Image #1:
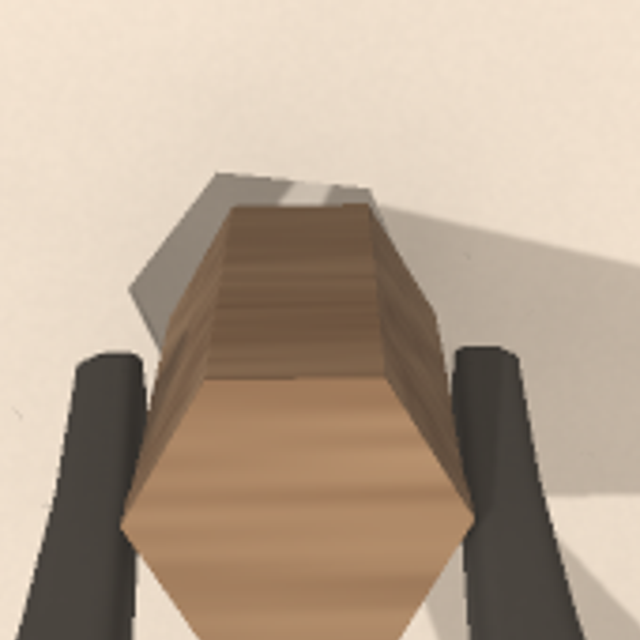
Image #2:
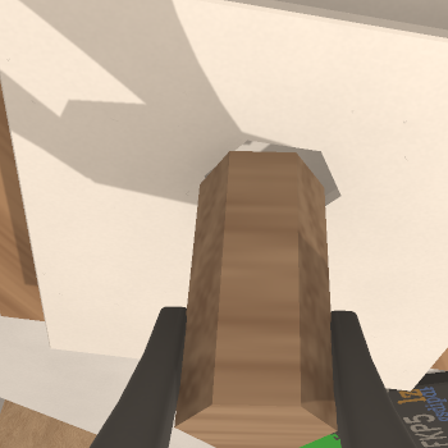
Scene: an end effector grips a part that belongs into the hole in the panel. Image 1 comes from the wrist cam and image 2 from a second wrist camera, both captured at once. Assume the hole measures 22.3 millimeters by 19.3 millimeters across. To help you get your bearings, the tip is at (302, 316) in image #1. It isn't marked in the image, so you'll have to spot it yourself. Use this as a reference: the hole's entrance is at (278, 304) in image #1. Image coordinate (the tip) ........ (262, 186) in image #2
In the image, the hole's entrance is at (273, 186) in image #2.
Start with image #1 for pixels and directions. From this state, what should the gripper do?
Tilt the part's back end 2.9° farther from the camera, pivoting on its tip. Roll it 8.1° clockwise, as seen from its back end. Shift the part 1.7 mm left and 0.8 mm closer to the camera. Then push it straight in.
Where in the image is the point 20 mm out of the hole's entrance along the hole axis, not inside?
(283, 414)
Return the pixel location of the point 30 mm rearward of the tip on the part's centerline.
(299, 476)
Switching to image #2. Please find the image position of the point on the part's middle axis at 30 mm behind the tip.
(257, 374)
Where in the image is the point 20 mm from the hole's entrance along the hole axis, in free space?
(267, 297)
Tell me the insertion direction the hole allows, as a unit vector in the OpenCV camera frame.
[0.05, -0.73, 0.69]
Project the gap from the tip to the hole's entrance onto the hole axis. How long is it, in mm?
0.7 mm
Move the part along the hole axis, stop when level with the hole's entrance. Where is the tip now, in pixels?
(262, 182)
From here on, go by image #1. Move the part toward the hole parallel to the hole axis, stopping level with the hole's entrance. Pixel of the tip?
(302, 313)
